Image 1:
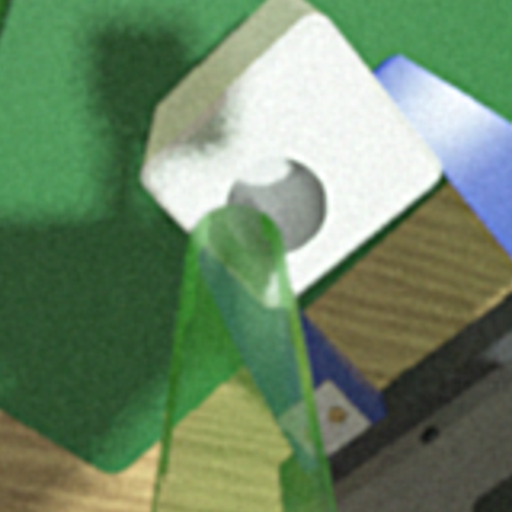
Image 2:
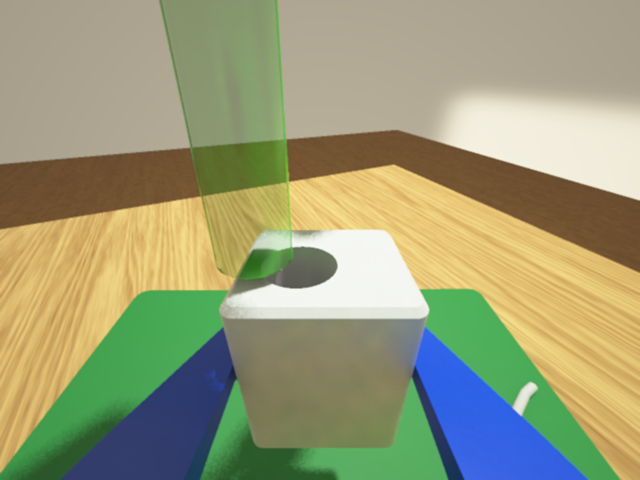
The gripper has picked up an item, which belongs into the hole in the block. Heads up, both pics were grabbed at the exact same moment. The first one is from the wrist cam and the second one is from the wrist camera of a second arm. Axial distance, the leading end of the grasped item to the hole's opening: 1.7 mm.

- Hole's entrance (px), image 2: (299, 264)
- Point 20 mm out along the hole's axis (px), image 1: (286, 244)
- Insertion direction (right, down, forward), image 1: [-0.04, -0.46, 0.89]
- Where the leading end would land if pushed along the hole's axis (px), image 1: (235, 246)

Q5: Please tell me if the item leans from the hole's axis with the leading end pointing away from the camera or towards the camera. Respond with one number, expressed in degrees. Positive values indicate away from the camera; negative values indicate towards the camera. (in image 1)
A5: 2

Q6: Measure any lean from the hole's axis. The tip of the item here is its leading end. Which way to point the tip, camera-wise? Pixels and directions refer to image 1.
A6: Toward the camera.
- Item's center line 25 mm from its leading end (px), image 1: (237, 298)

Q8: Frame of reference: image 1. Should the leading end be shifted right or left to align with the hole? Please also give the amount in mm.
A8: 9.6 mm right

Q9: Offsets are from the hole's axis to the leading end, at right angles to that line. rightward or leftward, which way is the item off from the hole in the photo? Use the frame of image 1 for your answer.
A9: leftward
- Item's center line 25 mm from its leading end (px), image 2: (243, 163)

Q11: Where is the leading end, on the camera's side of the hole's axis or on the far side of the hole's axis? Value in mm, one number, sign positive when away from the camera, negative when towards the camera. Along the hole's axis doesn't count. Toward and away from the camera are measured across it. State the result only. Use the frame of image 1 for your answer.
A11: 6.6

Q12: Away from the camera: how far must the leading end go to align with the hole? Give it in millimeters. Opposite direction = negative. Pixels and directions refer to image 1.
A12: -6.6
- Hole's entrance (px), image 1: (276, 207)
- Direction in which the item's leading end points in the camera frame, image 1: [-0.01, -0.43, 0.90]
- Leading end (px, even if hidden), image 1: (236, 249)
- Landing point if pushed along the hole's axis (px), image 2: (256, 265)

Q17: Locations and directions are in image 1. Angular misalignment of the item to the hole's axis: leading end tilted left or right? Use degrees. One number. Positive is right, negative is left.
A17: 1
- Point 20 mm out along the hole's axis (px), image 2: (296, 193)
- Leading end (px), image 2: (256, 260)

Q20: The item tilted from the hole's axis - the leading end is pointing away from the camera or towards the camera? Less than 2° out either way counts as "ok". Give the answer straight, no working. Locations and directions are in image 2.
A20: Towards

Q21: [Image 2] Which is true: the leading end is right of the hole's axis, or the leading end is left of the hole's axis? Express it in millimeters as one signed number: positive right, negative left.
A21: -11.5
